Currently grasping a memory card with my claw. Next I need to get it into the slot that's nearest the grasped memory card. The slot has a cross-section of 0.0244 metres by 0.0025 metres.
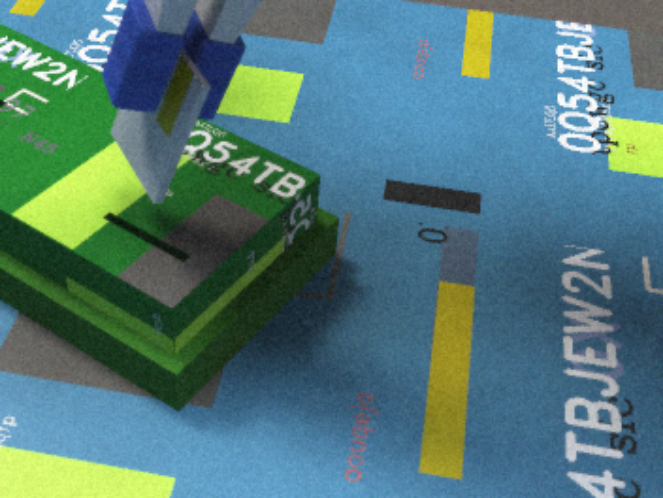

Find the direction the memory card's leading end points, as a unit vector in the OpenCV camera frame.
[-0.38, 0.73, 0.57]
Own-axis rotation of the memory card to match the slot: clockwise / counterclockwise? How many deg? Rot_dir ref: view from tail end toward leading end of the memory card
24° counterclockwise
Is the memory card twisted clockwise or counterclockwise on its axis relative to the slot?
Clockwise
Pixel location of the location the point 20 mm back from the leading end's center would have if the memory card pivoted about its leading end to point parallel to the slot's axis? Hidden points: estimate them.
(129, 93)
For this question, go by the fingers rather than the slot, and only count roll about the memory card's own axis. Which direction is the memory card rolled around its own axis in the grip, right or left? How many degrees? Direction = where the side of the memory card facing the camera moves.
11° right
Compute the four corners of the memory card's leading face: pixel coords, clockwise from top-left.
(110, 133), (118, 133), (161, 203), (153, 204)
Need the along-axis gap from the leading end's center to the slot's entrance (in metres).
0.015
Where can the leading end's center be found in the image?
(135, 167)
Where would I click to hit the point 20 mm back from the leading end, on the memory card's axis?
(162, 96)
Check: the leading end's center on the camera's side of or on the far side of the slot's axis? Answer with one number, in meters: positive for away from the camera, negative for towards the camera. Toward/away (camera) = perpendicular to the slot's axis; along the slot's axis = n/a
0.006
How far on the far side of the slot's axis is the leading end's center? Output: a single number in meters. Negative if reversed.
0.006
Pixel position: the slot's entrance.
(145, 236)
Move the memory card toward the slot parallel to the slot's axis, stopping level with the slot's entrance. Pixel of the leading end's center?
(139, 218)
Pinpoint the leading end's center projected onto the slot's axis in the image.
(142, 185)
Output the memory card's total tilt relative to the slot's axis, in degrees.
20
